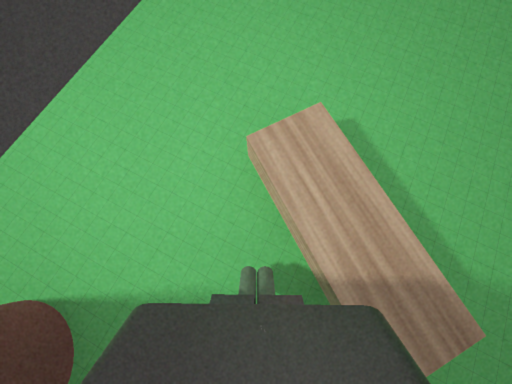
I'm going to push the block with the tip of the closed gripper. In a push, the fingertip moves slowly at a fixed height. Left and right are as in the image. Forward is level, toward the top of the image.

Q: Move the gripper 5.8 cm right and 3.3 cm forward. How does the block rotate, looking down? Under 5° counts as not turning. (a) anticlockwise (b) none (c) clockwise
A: b
